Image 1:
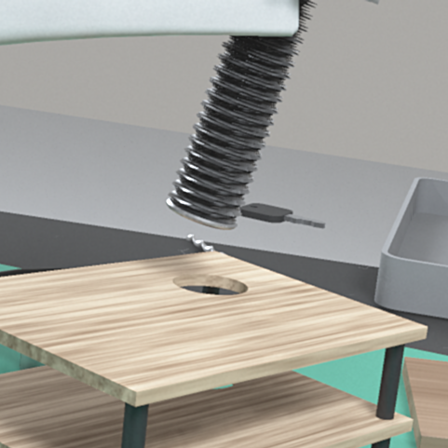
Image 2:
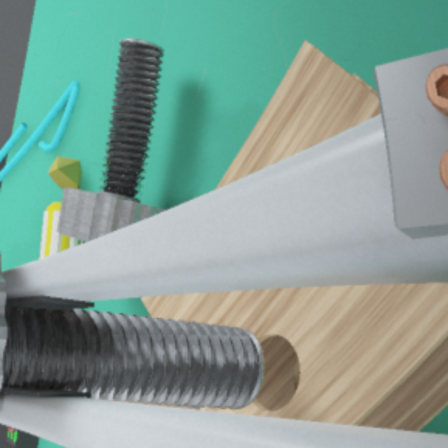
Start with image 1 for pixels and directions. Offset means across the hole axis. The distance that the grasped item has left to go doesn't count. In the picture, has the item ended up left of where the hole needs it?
Yes
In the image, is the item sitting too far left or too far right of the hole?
Left
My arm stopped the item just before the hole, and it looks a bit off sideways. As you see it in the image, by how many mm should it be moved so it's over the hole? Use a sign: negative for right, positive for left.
-4.5 mm
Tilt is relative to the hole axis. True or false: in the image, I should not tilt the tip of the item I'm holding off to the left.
True
